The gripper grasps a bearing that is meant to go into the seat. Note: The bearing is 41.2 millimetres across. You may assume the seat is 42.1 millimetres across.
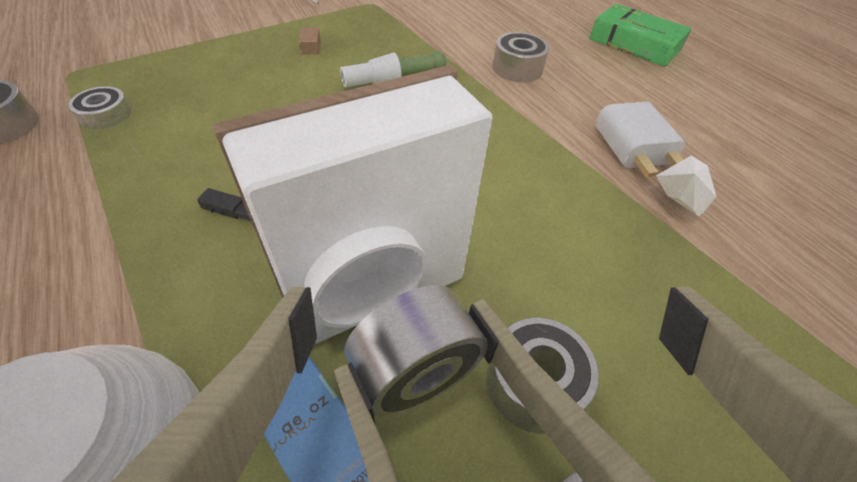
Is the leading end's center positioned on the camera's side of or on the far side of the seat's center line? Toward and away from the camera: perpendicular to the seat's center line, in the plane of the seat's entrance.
Camera's side
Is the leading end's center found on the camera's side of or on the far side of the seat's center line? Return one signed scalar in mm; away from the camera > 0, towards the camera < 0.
-6
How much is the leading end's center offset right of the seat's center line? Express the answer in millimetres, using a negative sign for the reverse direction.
2
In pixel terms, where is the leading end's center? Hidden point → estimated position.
(402, 326)
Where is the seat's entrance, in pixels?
(373, 288)
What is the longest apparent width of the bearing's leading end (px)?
126
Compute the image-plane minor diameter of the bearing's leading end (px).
53
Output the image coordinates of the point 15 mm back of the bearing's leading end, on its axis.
(424, 364)
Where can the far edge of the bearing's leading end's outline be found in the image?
(413, 347)
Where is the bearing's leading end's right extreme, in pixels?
(455, 295)
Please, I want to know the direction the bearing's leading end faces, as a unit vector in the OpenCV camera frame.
[-0.49, -0.69, 0.54]
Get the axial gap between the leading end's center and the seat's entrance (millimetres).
22
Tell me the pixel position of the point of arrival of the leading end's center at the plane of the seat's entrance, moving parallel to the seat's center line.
(374, 277)
